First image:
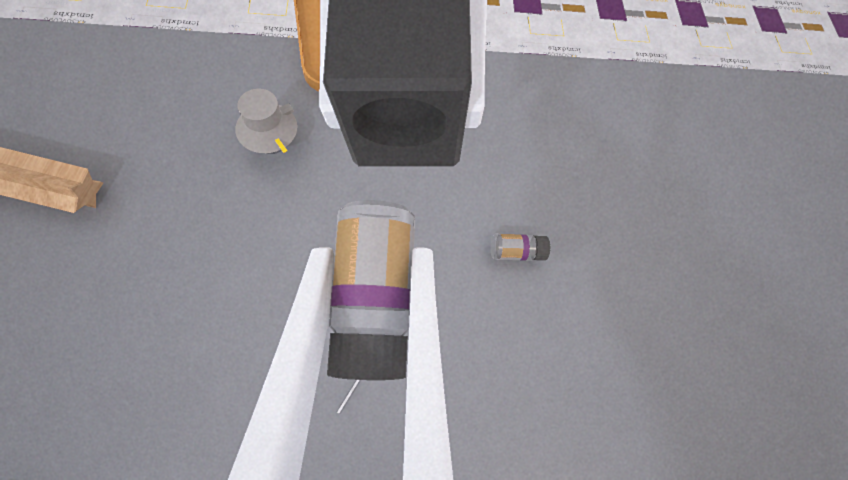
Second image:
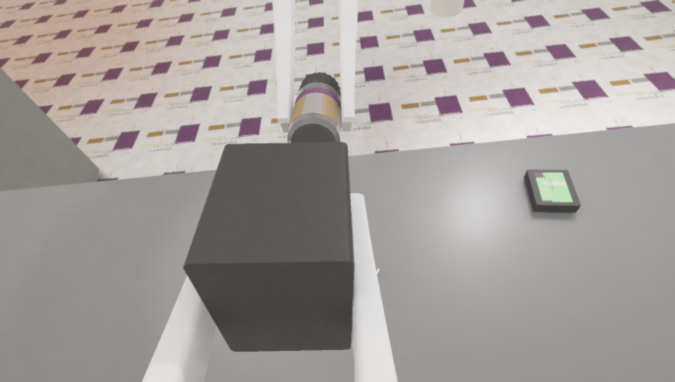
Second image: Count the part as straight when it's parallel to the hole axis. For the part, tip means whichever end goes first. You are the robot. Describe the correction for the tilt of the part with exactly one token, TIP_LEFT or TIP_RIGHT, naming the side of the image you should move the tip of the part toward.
TIP_RIGHT
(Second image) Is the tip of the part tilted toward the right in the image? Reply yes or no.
no
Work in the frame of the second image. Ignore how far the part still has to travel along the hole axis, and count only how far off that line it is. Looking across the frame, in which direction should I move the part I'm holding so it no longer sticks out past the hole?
To the left.
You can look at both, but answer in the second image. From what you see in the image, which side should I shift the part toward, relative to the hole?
The left
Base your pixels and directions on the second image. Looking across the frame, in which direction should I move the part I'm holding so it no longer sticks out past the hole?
To the left.
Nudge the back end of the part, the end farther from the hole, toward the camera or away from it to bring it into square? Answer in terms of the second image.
Toward the camera
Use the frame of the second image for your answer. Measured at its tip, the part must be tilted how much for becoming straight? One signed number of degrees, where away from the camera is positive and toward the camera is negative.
+3.0°
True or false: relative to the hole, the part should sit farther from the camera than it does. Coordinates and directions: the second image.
False
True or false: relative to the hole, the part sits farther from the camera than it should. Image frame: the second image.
True
